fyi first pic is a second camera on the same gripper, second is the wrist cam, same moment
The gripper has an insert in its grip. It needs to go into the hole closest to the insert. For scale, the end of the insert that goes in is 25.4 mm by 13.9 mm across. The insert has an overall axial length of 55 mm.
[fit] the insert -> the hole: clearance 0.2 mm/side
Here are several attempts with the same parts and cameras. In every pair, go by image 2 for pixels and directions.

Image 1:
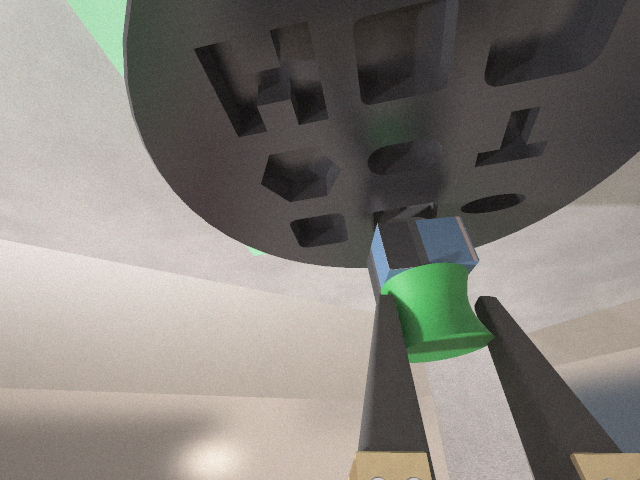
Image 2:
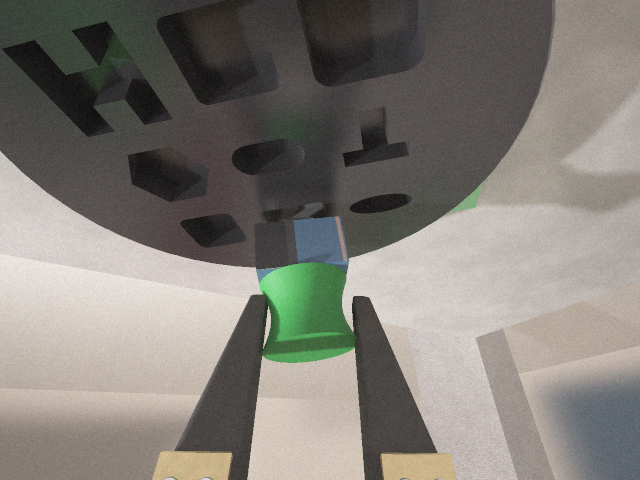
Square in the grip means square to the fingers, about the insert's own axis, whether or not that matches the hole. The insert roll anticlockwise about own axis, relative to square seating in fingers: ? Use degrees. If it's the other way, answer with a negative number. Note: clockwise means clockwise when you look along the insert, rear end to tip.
0

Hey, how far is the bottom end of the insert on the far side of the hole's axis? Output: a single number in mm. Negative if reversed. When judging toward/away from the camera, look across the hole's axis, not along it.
2

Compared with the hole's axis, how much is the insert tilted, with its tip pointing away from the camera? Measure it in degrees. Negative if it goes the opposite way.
1

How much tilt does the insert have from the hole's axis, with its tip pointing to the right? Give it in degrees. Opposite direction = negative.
-4

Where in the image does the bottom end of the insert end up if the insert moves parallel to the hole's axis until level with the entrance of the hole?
(296, 221)

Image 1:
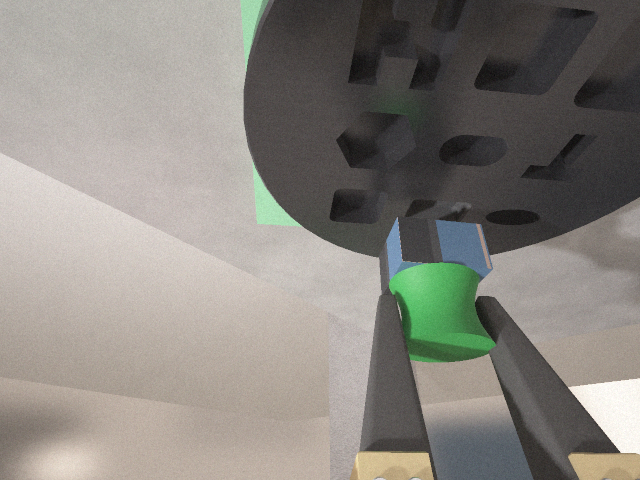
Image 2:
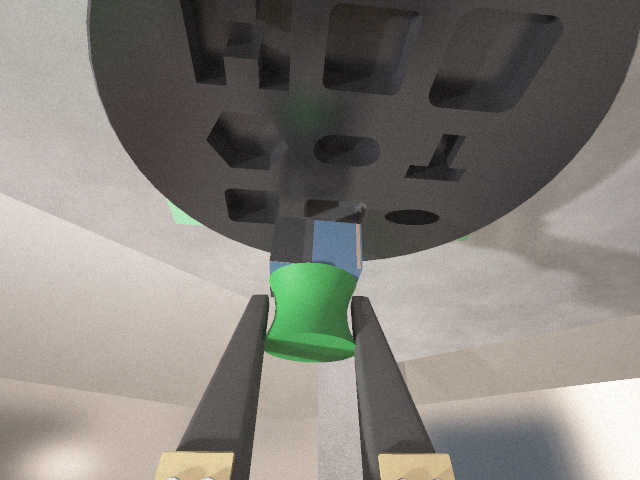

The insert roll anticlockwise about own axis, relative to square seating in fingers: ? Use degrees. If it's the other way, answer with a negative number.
-4

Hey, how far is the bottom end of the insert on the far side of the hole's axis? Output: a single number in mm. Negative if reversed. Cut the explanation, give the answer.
-3

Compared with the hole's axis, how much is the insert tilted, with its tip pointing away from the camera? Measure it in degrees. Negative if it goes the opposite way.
0

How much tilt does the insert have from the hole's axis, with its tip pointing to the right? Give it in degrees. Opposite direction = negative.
2

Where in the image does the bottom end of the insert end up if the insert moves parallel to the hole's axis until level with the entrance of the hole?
(316, 208)

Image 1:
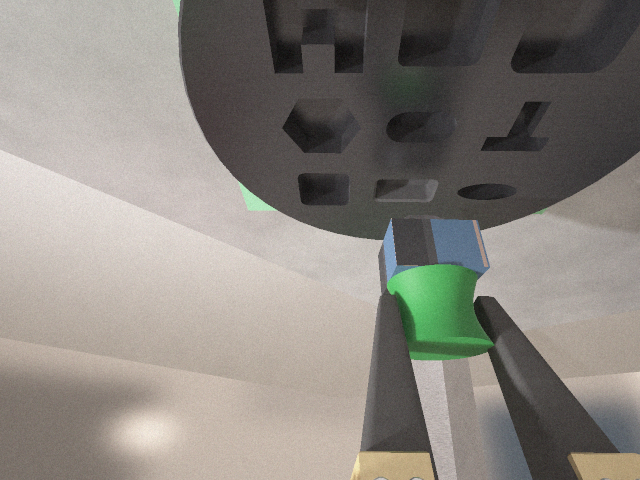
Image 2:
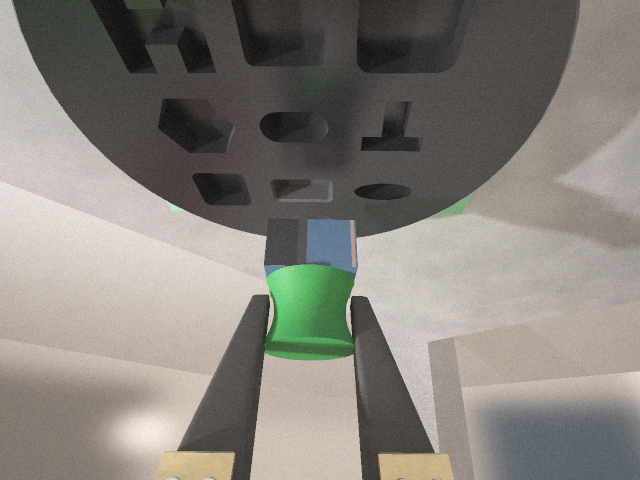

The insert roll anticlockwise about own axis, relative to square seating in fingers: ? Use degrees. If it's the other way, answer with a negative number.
0

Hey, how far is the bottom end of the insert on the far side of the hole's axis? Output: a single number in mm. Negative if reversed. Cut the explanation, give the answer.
-1

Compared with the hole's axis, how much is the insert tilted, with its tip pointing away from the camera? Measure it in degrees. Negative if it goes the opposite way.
0

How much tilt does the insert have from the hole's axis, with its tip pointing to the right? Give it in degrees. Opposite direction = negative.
-2

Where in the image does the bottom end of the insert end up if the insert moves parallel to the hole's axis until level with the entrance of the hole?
(314, 190)

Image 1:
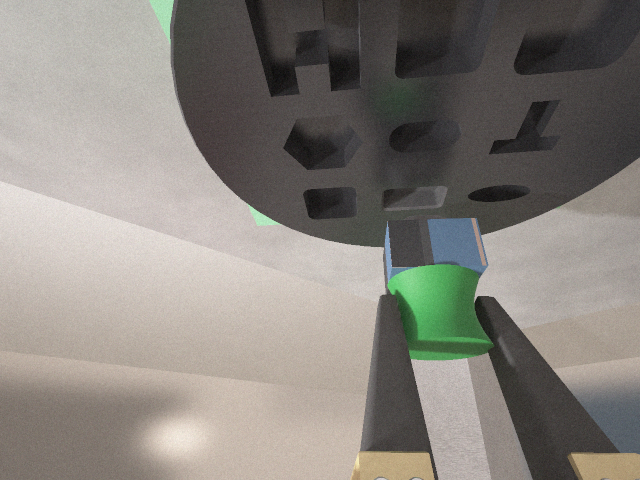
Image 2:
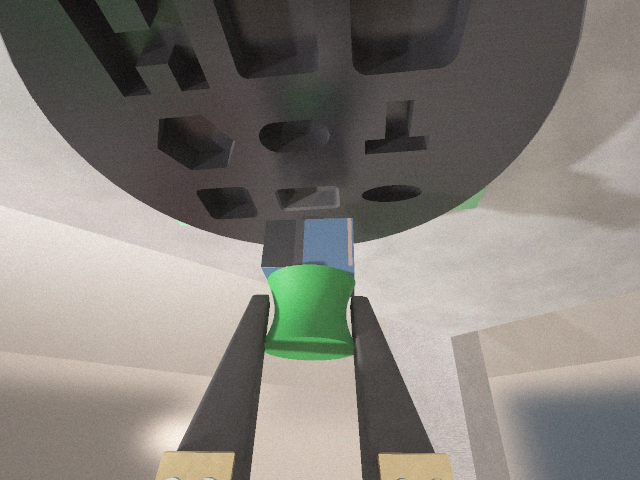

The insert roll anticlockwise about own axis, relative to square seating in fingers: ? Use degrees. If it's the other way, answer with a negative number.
7

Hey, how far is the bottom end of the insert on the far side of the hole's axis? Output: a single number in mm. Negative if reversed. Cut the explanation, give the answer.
0

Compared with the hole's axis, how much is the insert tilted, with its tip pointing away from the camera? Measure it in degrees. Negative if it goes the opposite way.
0

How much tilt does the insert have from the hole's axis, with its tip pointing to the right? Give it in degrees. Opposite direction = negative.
1

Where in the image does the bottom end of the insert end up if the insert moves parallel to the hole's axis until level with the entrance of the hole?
(314, 199)
